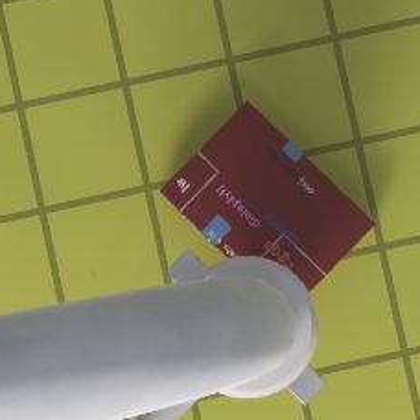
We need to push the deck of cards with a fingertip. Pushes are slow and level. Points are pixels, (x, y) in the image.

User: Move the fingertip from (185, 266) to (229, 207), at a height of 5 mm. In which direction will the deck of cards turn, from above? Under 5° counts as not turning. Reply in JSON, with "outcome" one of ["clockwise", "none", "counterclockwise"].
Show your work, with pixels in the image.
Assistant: In the image, it goes mostly up.
The center of mass is at (267, 208).
The push's line passes left of the center of mass.
Pushing up, left of the center of mass, turns it clockwise.
Answer: {"outcome": "clockwise"}
